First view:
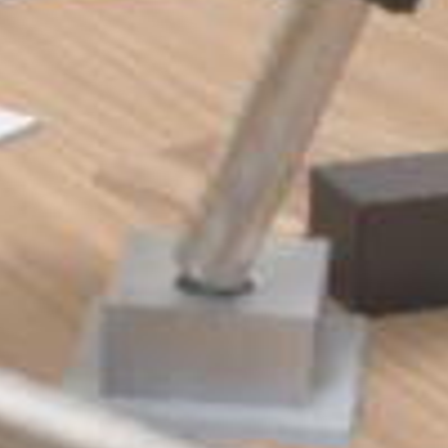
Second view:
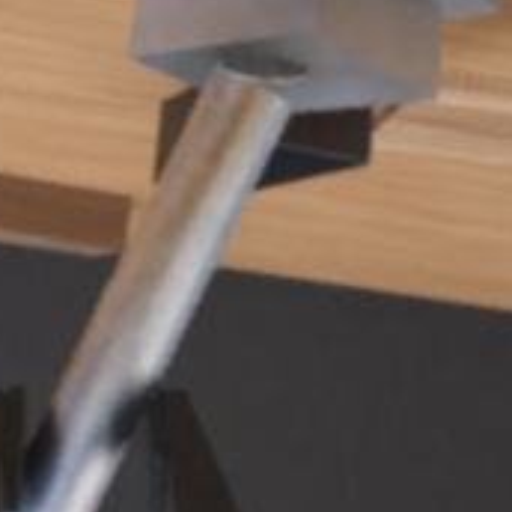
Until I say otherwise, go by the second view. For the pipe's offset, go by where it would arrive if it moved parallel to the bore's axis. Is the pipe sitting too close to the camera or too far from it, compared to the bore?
Too close
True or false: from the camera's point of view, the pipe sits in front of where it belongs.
True
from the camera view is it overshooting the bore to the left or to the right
to the left
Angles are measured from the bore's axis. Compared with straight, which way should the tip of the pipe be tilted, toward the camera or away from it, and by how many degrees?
Away from the camera, 7°
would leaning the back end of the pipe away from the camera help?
no
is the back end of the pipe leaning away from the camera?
yes
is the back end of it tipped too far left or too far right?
left
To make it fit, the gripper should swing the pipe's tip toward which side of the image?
Left
